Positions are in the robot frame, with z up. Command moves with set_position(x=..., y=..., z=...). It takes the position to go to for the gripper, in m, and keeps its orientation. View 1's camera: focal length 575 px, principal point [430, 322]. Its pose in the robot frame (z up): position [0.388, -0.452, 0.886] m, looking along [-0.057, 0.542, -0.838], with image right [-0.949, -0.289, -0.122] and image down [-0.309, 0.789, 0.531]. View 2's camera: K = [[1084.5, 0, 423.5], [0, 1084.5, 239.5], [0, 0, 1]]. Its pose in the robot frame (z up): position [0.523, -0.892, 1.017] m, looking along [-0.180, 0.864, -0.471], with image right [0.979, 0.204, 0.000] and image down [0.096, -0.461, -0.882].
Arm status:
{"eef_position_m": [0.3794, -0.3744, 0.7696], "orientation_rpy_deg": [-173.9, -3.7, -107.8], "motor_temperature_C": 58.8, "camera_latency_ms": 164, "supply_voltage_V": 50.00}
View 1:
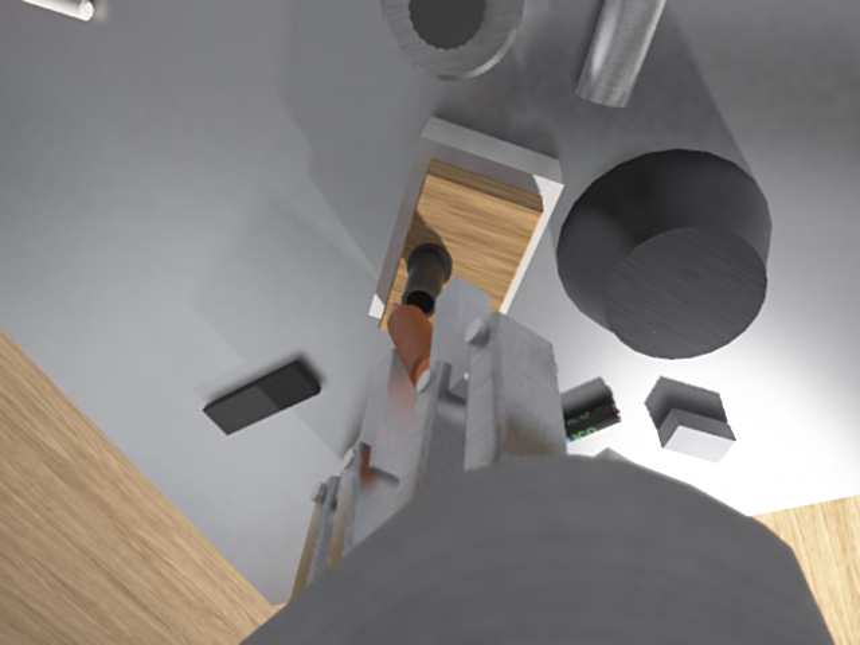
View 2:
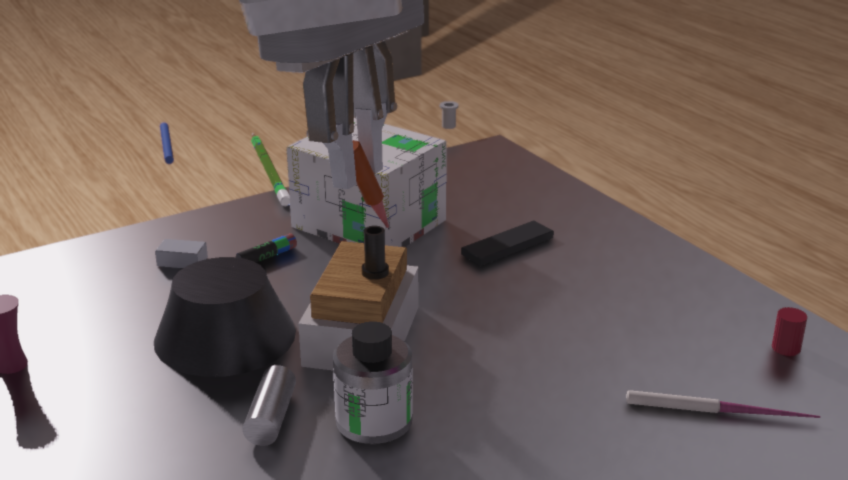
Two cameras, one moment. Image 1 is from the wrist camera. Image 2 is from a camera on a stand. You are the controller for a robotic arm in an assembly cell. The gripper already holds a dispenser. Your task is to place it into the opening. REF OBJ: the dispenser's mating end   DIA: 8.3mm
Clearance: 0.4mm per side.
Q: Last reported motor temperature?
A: 58.8 C
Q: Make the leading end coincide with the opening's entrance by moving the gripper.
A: set_position(x=0.3720, y=-0.3766, z=0.7676)
